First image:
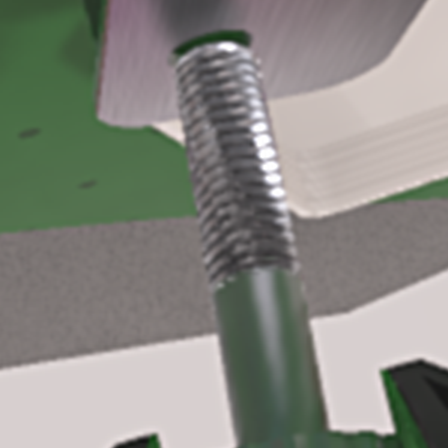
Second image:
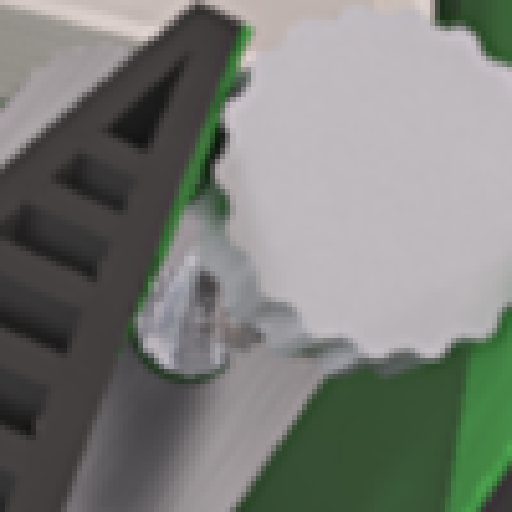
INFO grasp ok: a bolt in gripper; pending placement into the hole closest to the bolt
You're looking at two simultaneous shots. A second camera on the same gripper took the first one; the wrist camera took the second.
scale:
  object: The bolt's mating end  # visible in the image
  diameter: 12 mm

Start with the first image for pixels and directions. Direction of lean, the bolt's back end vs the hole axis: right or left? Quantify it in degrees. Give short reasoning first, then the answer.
Leading end at [215, 66]
50 mm back along its center line: [279, 414]
If it were straight, that would be at [317, 420]
The difference has a component of 34.4 px left
At about 8.03 px/mm, that's 34.4 / 8.03 = 4.3 mm
Its back end leans asin(4.3 / 50) = 5° that way, so its leading end points right
Answer: left, 5°
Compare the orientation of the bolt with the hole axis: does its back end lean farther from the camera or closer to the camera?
closer
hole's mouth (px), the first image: [210, 49]
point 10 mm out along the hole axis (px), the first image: [229, 115]
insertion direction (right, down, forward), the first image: [-0.26, -0.96, 0.10]
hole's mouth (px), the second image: [183, 331]
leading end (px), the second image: [188, 322]
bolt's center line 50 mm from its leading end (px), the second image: [329, 222]
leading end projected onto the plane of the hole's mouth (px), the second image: [183, 331]
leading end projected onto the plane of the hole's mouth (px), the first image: [210, 49]
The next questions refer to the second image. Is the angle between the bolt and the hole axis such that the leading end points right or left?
left
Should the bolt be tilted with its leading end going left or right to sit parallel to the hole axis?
right
